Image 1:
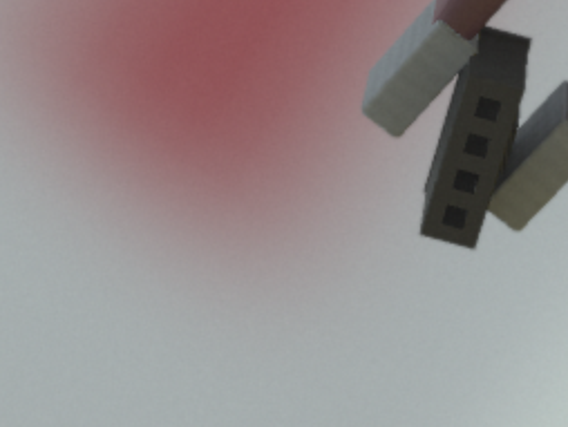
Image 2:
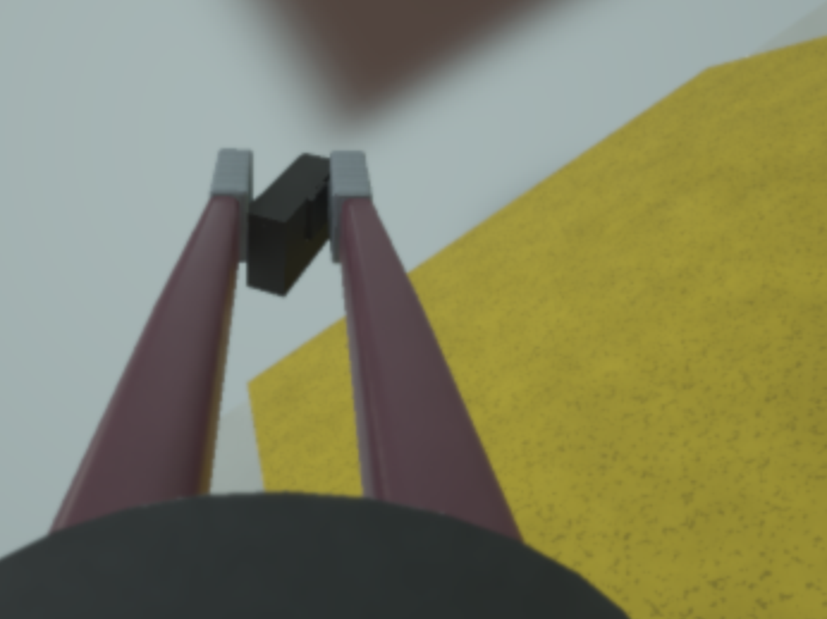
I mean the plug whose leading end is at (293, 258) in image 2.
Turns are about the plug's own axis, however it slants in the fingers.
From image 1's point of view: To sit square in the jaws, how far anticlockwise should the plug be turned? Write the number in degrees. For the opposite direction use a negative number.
-24

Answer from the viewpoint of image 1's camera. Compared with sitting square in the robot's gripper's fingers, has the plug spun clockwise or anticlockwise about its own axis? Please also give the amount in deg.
24° anticlockwise

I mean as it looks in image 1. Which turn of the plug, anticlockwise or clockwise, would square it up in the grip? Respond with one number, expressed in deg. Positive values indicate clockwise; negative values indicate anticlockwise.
+24

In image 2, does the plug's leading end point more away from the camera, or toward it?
Away

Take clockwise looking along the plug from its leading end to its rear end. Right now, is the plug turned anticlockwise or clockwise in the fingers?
Anticlockwise
